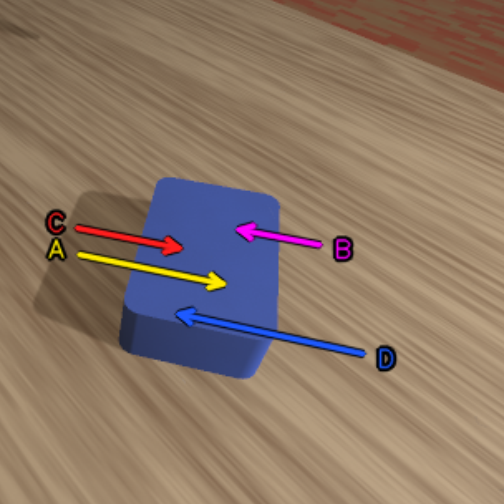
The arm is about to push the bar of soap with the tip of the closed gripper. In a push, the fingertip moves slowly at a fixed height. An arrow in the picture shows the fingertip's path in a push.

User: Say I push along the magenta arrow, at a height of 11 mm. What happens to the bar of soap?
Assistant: It slides, and turns counterclockwise by about 20° (seen from above).
